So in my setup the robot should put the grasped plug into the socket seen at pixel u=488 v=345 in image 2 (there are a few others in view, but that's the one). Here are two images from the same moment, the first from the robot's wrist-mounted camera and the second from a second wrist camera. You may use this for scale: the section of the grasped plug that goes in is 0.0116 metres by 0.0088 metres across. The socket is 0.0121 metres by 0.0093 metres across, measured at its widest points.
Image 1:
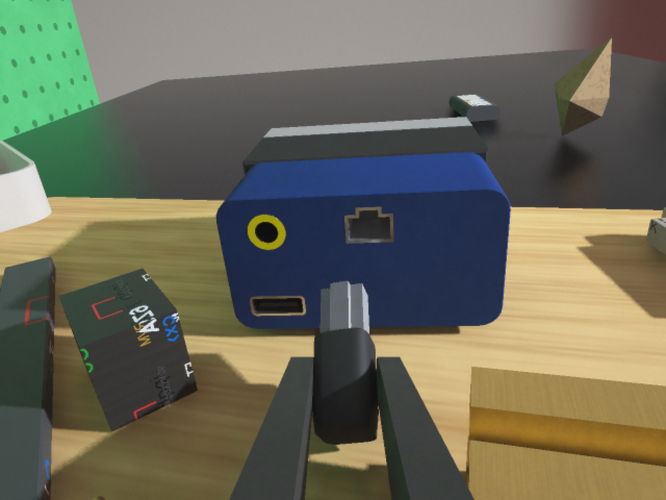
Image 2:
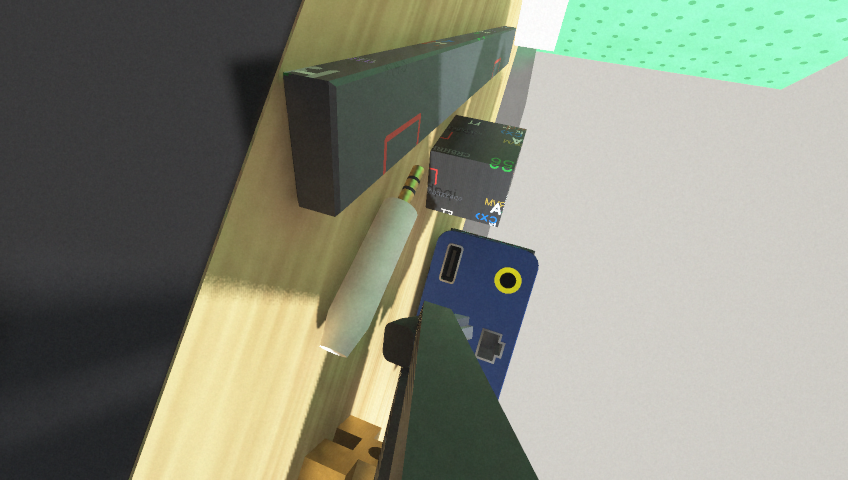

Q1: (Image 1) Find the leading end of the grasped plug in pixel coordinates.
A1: (344, 292)
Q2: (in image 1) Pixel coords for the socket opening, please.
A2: (369, 228)
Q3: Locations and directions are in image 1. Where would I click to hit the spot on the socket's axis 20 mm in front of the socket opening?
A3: (367, 261)
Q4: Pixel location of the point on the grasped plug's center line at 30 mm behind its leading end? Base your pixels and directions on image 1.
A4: (345, 397)
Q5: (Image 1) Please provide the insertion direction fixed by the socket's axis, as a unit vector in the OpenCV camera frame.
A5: [0.08, -0.44, 0.89]
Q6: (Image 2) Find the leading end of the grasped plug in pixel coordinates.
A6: (461, 329)
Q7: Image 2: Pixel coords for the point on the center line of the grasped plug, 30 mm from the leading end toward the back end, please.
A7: (414, 340)
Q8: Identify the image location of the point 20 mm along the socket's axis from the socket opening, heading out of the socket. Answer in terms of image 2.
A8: (486, 361)
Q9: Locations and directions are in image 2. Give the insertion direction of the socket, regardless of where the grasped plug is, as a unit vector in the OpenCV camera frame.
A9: [0.22, -0.03, 0.97]
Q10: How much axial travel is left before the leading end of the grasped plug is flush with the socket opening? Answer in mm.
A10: 14 mm
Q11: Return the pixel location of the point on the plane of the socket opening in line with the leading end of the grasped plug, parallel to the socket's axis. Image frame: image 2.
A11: (464, 321)
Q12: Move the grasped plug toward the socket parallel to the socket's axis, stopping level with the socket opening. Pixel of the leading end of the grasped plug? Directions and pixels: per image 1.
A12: (347, 268)
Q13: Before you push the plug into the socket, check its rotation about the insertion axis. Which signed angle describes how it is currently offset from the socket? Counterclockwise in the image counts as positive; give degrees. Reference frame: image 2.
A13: +11°
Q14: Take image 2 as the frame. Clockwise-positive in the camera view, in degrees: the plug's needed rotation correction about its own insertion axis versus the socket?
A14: 11°
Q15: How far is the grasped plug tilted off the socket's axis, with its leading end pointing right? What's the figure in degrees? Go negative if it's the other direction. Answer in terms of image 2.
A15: 26
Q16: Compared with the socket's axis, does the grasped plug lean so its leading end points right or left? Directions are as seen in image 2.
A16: Right
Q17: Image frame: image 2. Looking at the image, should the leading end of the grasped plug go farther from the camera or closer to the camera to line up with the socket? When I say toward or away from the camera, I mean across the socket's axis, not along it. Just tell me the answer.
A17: Farther
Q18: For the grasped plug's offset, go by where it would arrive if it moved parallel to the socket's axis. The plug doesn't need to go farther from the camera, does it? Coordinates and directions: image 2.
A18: Yes, it does.
